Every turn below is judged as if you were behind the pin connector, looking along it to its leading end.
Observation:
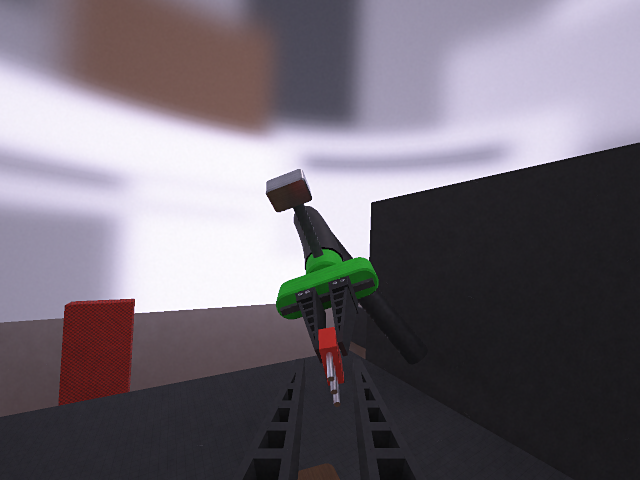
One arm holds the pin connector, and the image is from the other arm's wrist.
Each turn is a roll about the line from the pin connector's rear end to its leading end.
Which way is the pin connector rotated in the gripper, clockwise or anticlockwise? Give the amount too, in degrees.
Anticlockwise, 9°
